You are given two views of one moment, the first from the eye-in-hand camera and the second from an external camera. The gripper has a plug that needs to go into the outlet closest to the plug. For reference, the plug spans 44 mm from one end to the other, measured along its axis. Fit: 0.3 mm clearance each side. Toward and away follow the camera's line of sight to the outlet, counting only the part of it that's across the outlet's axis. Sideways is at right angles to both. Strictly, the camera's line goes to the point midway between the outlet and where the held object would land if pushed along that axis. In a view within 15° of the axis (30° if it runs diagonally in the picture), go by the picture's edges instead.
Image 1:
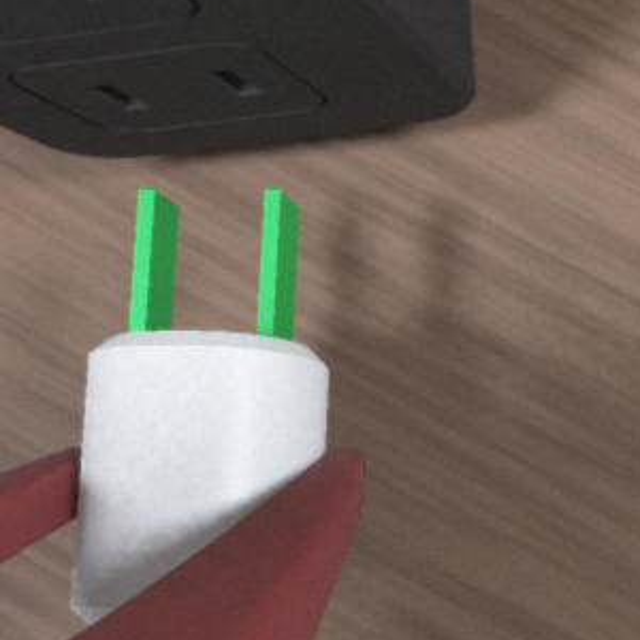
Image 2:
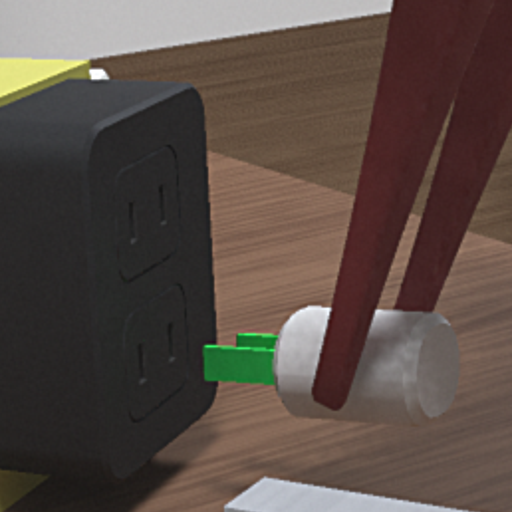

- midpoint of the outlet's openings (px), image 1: (175, 90)
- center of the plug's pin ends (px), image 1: (222, 195)
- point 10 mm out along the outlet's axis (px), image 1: (179, 184)
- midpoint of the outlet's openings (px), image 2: (157, 351)
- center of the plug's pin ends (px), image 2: (221, 356)
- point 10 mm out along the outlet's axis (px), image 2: (205, 356)
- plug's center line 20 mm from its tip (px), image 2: (317, 362)
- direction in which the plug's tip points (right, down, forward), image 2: [-0.87, -0.03, 0.49]
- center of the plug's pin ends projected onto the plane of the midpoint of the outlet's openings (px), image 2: (166, 351)
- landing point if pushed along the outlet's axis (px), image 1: (216, 89)

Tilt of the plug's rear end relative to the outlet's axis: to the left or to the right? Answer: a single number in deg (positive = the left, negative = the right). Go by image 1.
6

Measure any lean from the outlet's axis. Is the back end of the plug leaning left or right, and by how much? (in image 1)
Left, 6°

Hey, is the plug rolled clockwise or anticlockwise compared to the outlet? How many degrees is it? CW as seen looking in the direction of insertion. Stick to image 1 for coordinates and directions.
7° clockwise
